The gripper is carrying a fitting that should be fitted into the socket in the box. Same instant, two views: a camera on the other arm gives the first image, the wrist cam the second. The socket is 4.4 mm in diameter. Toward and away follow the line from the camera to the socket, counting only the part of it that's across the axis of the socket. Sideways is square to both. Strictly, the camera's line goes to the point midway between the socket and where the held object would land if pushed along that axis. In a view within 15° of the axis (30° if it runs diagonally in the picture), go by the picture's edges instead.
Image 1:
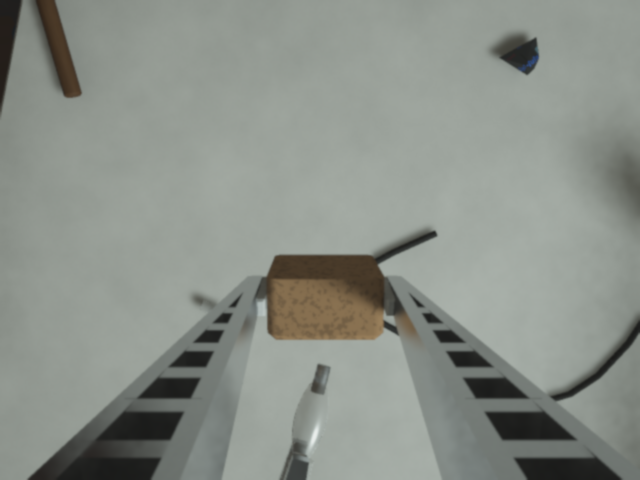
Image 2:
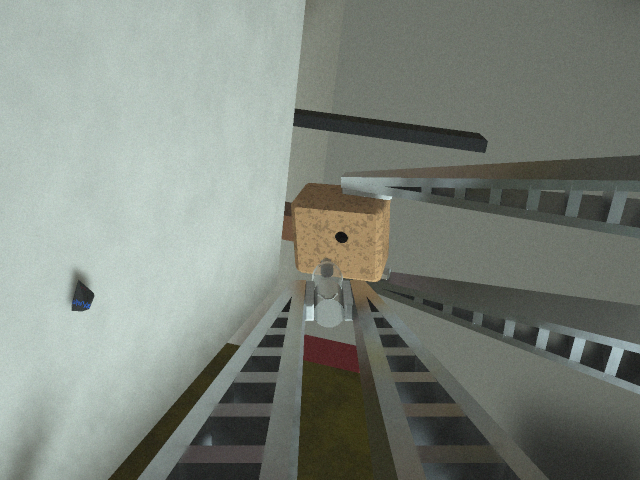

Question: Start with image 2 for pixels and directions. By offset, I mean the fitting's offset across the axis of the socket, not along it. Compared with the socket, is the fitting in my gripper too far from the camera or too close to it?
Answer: It's too far from the camera.

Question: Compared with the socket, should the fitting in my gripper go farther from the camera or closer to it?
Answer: It should go closer to the camera.

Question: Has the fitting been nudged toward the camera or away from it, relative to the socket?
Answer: Away from it

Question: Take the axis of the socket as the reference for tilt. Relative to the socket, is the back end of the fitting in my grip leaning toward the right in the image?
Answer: Yes

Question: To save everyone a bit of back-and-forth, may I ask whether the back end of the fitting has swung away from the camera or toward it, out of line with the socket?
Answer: Toward

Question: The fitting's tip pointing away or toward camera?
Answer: away

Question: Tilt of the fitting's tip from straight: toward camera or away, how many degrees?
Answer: Away, 21°
